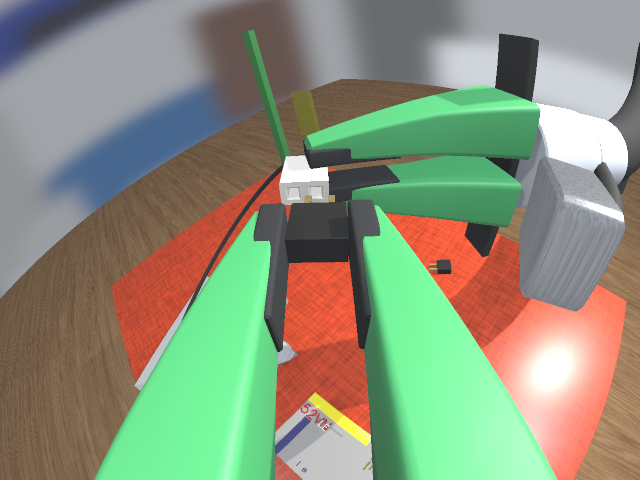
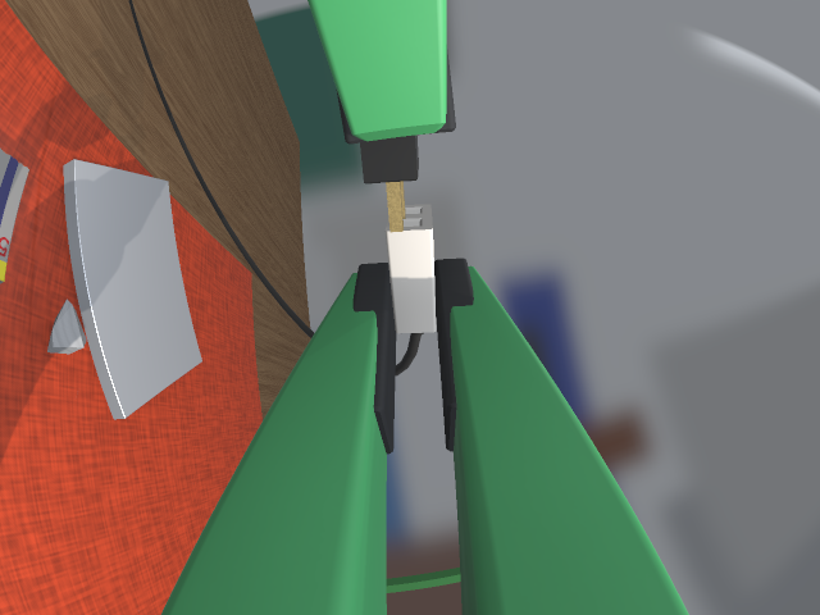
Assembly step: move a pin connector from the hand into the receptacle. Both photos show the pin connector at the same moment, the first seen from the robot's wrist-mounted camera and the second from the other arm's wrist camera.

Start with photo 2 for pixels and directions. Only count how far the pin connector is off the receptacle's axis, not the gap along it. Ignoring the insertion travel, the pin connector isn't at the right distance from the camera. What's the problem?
It's too close to the camera.

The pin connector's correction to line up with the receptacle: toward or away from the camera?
Away

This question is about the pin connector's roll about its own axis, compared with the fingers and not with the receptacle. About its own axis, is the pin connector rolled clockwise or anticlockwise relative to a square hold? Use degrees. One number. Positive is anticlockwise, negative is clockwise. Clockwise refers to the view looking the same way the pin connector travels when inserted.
0

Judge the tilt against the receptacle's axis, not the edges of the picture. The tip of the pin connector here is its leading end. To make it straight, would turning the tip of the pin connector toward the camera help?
No
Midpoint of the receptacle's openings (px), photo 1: (304,193)
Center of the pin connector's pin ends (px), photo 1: (320,198)
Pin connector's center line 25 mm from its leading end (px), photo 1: (317,244)
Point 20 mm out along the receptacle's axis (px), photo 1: (302,227)
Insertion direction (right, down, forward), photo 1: [-0.01, -0.63, 0.78]
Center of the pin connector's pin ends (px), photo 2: (398,223)
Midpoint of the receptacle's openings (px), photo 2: (410,216)
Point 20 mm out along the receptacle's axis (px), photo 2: (403,121)
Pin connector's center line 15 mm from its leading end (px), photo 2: (392,147)
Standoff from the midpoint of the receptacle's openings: 0 mm
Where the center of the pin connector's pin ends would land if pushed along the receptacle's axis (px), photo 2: (398,225)
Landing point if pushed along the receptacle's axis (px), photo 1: (320,197)
